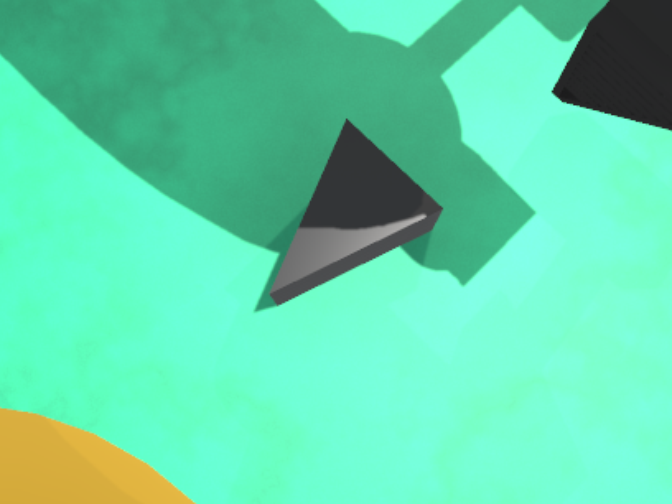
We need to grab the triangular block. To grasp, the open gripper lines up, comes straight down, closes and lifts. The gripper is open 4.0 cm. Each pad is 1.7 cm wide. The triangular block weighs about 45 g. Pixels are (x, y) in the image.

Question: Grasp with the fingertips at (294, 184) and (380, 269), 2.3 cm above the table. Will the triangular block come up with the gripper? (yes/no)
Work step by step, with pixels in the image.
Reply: Way in: clear.
The fingers overlap it by 1.9 cm from their tips.
Width at the pads: 3.0 cm
Once gripped, the pads press on it about 20° from head-on.
Weight: about 45 g
Center of mass: (352, 218), 0.6 cm horizontally from the middle of where it's gripped
The pads can hold that.
Answer: yes
